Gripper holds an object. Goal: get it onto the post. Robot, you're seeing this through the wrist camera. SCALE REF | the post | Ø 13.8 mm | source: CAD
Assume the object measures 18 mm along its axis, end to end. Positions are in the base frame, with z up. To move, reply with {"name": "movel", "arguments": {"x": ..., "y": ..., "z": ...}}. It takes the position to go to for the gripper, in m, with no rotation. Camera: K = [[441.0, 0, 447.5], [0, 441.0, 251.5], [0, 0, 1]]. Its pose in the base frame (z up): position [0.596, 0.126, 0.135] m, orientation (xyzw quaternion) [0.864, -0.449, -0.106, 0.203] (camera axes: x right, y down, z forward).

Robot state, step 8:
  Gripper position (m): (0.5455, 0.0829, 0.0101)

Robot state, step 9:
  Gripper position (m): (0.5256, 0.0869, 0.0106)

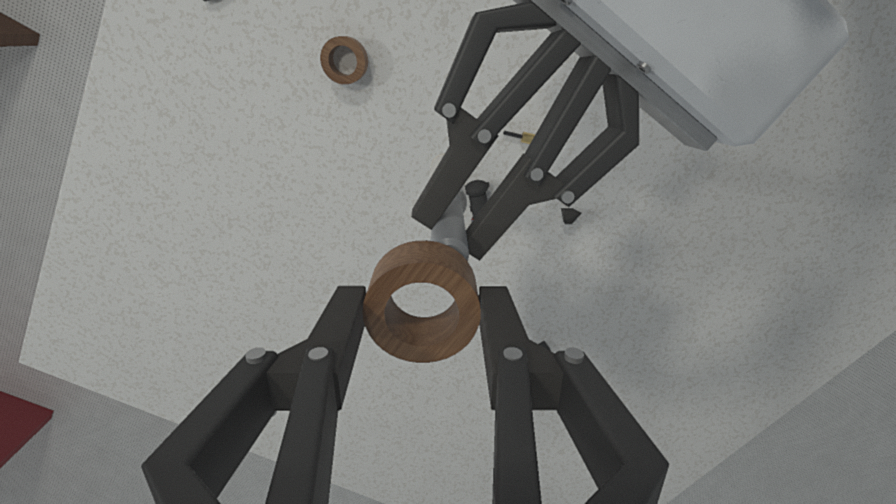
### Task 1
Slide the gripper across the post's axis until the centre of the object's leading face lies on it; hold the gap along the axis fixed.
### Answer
{"name": "movel", "arguments": {"x": 0.5395, "y": 0.0856, "z": 0.0101}}
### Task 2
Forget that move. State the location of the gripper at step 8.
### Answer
(0.5455, 0.0829, 0.0101)
